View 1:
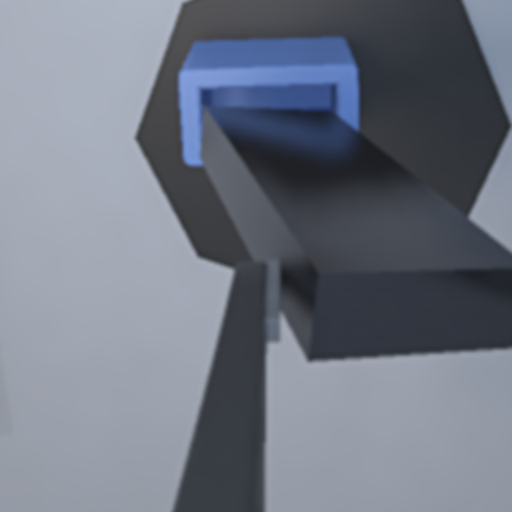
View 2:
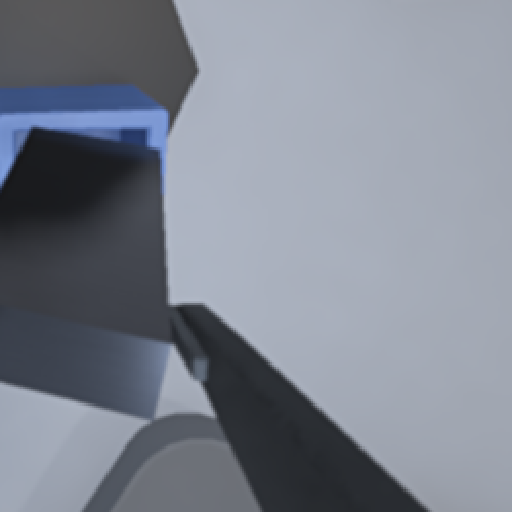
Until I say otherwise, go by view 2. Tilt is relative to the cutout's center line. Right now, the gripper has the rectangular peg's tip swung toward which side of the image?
Right
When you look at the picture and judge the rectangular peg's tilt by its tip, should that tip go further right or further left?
The tip should go further left.
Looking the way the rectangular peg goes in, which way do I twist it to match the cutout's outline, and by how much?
Counterclockwise, 8°
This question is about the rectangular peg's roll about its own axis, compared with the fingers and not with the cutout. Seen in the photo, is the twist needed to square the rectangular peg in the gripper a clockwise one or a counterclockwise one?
It's a counterclockwise twist.
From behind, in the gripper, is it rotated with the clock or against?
with
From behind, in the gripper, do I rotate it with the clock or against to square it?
against
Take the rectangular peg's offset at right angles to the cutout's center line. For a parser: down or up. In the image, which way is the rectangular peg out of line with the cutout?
up
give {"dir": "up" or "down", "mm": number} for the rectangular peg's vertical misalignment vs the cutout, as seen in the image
{"dir": "up", "mm": 2.4}
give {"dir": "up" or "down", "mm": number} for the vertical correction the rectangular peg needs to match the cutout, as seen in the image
{"dir": "down", "mm": 2.4}
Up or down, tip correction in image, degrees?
Down 2°
